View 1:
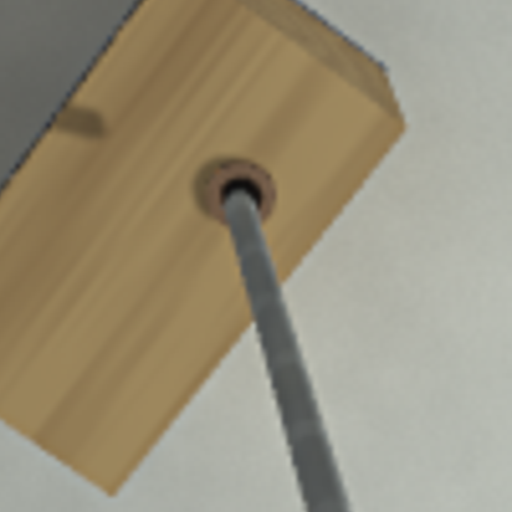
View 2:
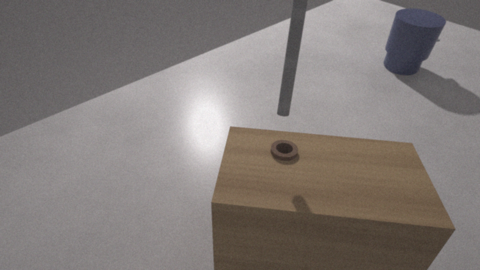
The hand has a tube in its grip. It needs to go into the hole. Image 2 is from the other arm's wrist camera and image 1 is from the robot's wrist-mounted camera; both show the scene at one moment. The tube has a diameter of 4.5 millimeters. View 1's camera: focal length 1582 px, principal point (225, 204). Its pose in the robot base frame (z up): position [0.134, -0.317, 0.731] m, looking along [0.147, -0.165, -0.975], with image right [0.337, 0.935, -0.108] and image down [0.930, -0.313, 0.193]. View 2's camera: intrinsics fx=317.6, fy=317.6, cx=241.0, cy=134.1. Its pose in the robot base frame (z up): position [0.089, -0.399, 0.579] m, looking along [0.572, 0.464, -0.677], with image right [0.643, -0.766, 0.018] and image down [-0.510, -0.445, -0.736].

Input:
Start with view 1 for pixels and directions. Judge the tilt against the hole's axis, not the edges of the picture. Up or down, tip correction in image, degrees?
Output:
Down 8°

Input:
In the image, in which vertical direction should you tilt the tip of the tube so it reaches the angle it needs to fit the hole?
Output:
Down
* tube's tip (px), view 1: (238, 206)
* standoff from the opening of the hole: 17 mm
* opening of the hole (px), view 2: (284, 148)

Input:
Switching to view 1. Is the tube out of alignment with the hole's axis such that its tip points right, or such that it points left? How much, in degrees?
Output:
left, 8°

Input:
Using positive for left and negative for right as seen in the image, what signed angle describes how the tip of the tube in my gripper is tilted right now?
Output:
8°
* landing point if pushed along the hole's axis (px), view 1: (241, 178)
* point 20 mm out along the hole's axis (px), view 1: (238, 231)
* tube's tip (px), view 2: (282, 114)
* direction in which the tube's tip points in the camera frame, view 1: [-0.11, -0.39, 0.92]
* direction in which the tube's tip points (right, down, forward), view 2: [-0.09, 0.90, 0.44]
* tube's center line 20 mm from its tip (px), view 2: (291, 59)
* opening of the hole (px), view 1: (241, 197)
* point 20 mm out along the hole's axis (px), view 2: (290, 105)

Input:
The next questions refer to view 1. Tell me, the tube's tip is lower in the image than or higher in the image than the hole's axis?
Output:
higher

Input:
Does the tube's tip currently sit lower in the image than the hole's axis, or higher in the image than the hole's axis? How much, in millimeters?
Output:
higher, 3 mm
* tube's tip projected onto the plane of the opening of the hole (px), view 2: (278, 150)
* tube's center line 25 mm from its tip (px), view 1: (260, 280)

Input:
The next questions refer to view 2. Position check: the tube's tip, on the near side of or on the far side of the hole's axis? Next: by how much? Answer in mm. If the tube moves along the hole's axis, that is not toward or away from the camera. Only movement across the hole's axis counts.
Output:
near side, 2 mm

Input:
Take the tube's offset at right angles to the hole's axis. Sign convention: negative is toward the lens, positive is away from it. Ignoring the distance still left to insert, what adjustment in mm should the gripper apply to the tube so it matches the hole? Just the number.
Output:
2
